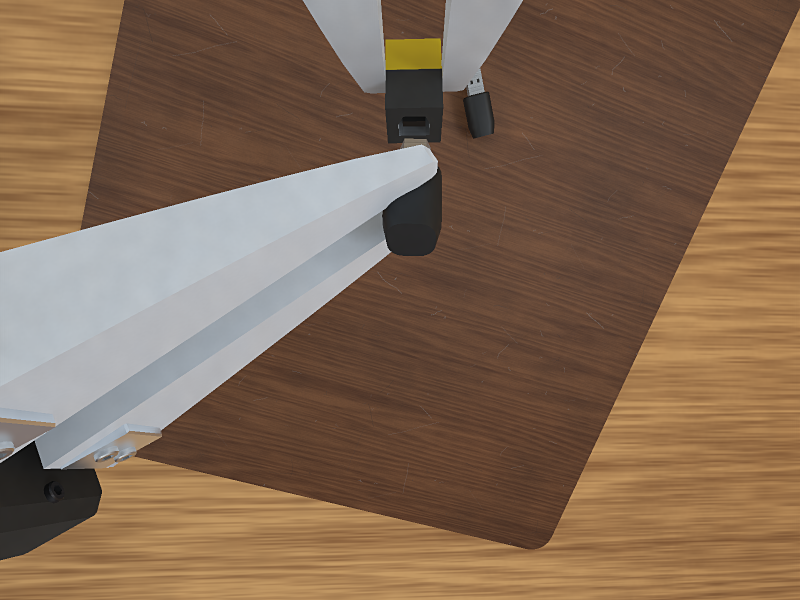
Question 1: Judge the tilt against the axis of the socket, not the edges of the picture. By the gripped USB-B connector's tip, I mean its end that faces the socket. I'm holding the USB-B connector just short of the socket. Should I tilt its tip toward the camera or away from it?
Toward the camera.
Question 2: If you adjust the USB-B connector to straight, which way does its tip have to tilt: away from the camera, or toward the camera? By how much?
Toward the camera, 19 degrees
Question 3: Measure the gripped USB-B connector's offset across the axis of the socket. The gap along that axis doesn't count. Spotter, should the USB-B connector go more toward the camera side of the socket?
No
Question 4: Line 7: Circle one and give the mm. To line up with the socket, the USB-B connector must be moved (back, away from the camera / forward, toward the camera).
Back, away from the camera, 6 mm
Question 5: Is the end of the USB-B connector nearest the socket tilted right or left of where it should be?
right
